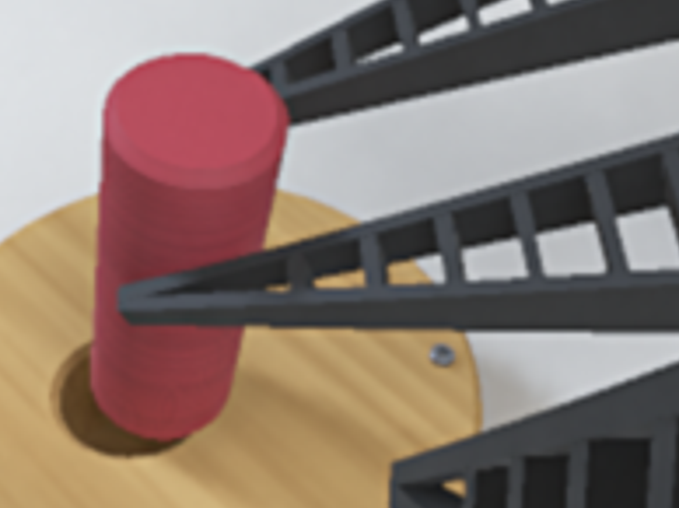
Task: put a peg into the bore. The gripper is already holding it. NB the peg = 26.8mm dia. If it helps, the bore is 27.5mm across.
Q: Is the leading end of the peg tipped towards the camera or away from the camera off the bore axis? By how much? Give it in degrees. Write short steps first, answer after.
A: Leading end at (160, 382)
50 mm back along its center line: (183, 217)
If it were straight, that would be at (160, 193)
The difference has a component of 22.3 px towards the camera
At about 4.5 px/mm, that's 22.3 / 4.5 = 5.0 mm
Its back end leans asin(5.0 / 50) = 6° that way, so its leading end points away from the camera
Answer: Away, 6°
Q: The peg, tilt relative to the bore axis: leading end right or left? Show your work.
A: Leading end at (160, 382)
50 mm back along its center line: (183, 217)
If it were straight, that would be at (160, 193)
The difference has a component of 22.1 px right
At about 6.33 px/mm, that's 22.1 / 6.33 = 3.5 mm
Its back end leans asin(3.5 / 50) = 4° that way, so its leading end points left
Answer: Left
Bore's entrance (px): (129, 393)
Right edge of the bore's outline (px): (199, 392)
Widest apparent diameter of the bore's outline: 142 px
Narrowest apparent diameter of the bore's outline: 114 px
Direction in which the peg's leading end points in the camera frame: [0.01, 0.61, 0.79]
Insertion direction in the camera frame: [0.08, 0.69, 0.72]
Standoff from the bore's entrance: 3.8 mm
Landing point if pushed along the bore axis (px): (160, 393)
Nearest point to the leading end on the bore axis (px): (128, 382)
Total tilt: 7°
